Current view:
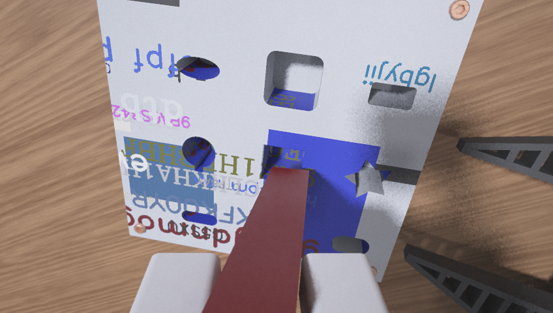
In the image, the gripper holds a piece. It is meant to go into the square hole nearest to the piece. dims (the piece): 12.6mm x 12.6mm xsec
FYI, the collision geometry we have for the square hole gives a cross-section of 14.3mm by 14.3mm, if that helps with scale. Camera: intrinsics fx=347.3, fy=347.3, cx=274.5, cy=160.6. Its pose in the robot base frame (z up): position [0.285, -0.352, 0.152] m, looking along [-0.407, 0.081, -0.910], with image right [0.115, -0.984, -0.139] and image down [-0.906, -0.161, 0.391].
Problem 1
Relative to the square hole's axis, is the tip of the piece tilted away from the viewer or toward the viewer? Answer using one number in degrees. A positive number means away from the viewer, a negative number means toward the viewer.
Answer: 14

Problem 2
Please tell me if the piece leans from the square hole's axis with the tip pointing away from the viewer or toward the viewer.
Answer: Away

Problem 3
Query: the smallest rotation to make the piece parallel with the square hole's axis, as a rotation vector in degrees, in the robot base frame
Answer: [0, -15, 0]

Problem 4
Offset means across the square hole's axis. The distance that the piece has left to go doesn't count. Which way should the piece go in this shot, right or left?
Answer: It should go left.

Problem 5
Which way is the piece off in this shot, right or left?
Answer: It's off to the right.

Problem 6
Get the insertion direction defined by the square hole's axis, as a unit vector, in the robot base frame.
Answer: [0.10, 0.00, -1.00]

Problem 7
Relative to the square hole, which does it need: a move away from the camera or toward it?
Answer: toward

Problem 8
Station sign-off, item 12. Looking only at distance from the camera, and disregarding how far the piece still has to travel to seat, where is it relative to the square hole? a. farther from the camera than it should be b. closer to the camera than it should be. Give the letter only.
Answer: a

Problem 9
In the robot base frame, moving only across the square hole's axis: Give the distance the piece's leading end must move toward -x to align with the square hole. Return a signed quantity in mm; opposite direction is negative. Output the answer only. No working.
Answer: -3

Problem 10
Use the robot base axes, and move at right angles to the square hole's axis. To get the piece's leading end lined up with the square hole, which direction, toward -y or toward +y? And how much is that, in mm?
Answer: +y, 4 mm

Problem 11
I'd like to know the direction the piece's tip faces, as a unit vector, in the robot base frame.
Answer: [-0.15, 0.00, -0.99]

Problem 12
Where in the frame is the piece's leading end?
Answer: (289, 186)

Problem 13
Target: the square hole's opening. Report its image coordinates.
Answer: (281, 165)

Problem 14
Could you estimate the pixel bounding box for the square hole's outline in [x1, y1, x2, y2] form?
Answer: [260, 145, 304, 185]

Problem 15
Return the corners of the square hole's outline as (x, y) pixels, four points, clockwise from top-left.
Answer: (263, 145), (304, 151), (298, 185), (260, 179)

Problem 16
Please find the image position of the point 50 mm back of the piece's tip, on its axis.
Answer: (269, 263)

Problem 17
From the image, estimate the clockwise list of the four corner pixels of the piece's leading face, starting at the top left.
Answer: (272, 166), (309, 170), (305, 205), (269, 201)

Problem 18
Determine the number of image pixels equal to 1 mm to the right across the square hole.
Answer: 2.8

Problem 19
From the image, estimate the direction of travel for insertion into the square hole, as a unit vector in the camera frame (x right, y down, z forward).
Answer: [0.15, -0.48, 0.86]

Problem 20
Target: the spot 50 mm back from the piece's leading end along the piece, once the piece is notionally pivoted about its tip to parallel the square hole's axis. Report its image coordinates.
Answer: (262, 310)

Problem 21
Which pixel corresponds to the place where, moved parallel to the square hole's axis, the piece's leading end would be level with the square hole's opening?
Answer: (291, 174)

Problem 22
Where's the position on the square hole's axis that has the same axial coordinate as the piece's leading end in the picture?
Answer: (278, 177)
